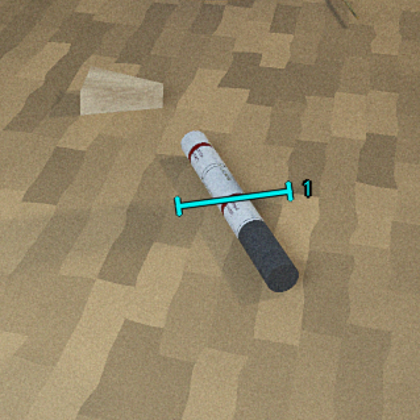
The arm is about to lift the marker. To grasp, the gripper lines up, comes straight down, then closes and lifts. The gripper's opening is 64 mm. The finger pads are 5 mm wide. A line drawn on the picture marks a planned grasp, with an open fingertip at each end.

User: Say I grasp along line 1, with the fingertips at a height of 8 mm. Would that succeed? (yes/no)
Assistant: yes
